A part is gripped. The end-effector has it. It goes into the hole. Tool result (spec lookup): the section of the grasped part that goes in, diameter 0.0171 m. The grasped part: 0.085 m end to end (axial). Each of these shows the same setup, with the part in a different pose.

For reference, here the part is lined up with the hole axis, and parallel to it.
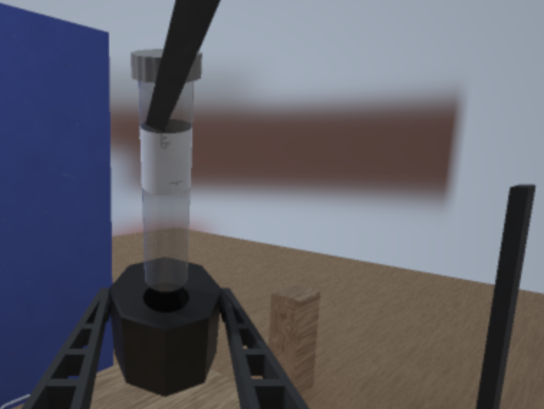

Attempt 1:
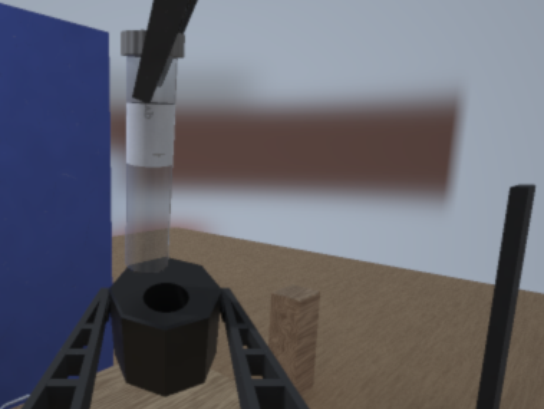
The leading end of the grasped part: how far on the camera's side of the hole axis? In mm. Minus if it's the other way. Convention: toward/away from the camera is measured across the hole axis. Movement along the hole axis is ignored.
-3.0
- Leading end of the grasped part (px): [146, 265]
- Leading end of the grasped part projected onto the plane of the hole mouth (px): [147, 292]

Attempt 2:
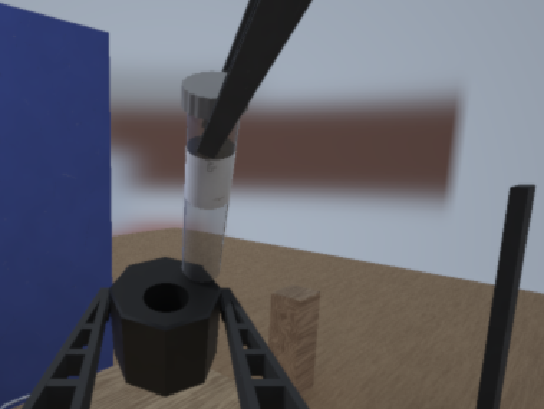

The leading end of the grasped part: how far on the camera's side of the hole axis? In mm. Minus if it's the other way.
-18.0
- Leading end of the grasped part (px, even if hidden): [200, 269]
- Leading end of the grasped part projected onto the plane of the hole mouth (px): [200, 272]
